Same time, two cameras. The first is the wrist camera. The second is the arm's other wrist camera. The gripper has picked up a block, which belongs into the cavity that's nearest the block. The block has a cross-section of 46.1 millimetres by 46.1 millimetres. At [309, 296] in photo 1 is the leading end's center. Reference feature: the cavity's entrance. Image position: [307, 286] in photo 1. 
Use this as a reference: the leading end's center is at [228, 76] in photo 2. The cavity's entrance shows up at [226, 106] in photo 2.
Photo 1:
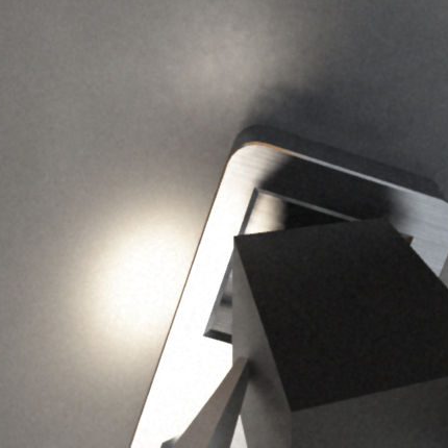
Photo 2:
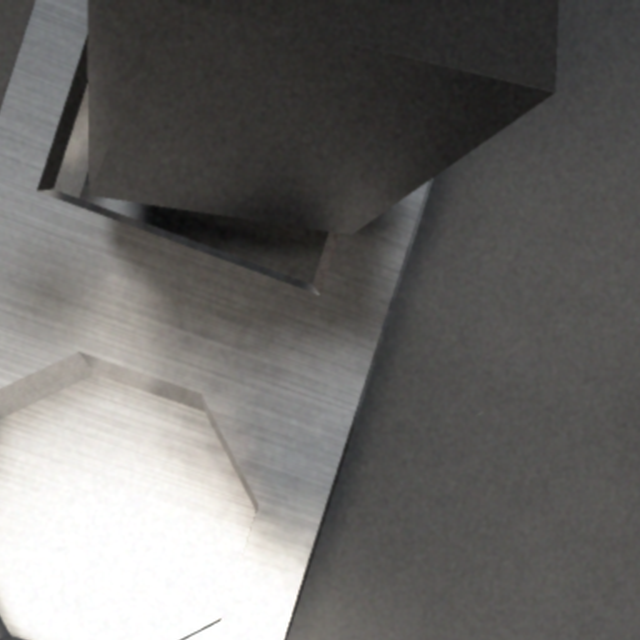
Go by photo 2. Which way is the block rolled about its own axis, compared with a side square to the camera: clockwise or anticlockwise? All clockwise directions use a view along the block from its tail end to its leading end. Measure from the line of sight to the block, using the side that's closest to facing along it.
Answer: anticlockwise
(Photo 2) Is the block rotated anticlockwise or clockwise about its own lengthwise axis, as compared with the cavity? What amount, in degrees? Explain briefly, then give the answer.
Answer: Across its leading end, its midline runs from [87, 46] to [353, 102]
Matched to the cavity, that would run from [94, 2] to [347, 142]
So it's rolled about 18° anticlockwise
Answer: anticlockwise, 18°
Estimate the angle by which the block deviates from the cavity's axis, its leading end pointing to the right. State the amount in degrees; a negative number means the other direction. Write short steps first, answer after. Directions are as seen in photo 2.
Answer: Leading end at [228, 76]
20 mm back along its center line: [263, 19]
If it were straight, that would be at [227, 5]
The difference has a component of 35.8 px to the right
At about 6.78 px/mm, that's 35.8 / 6.78 = 5.3 mm
Its tail end leans asin(5.3 / 20) = 15° that way, so its leading end points to the left
Answer: -15
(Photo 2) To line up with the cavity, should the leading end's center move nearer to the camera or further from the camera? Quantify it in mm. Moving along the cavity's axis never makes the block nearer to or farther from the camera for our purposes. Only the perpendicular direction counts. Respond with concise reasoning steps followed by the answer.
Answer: Photo 2: leading end at [228, 76], cavity at [226, 106]
Photo 1: leading end at [309, 296], cavity at [307, 286]
Let g be the gap along the axis, d the offset away from photo 2's camera, and s the offset to the right in photo 2
s ≈ 0.4 mm
In photo 2 it looks 4.5 mm out along the axis: 0.44 g + 0.9 d = 4.5
In photo 1 it looks 2.7 mm out along the axis: 0.5 g - 0.86 d + 0.04 s = 2.7
Solving: g = 7.6 mm, d = 1.3 mm
Answer: nearer, 1.3 mm
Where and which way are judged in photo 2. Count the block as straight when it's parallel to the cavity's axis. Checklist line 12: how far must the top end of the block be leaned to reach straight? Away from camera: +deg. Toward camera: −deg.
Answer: 4°
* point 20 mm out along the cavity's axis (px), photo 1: [308, 325]
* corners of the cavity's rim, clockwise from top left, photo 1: [258, 194], [405, 240], [353, 372], [209, 332]
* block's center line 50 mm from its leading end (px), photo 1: [374, 429]
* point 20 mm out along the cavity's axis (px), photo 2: [225, 43]
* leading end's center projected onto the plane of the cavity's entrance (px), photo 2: [228, 98]
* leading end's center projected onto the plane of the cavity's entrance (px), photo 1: [308, 282]
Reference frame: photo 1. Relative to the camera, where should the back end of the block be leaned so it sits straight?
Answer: Toward the camera
